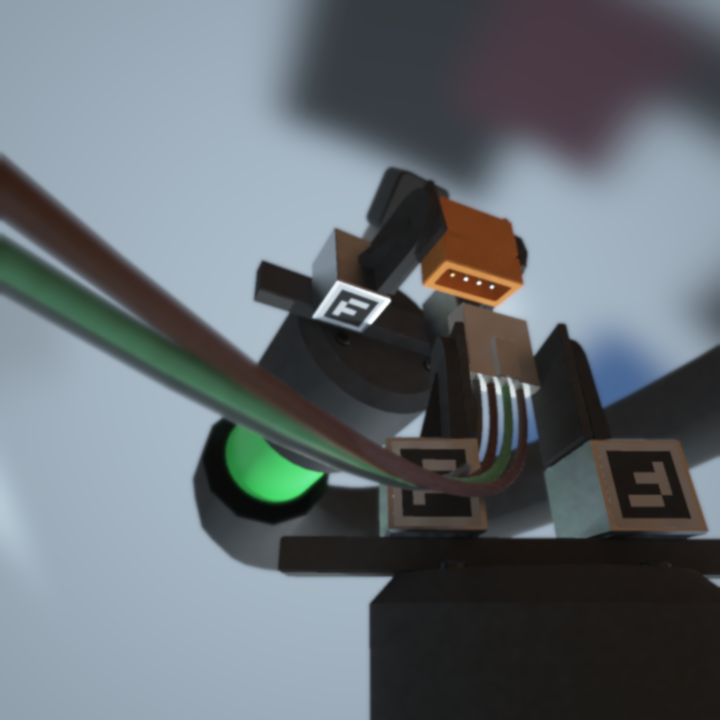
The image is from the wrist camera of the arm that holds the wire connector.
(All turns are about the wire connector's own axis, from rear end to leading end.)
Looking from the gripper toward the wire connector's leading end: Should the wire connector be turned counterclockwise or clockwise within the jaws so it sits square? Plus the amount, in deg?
22° counterclockwise
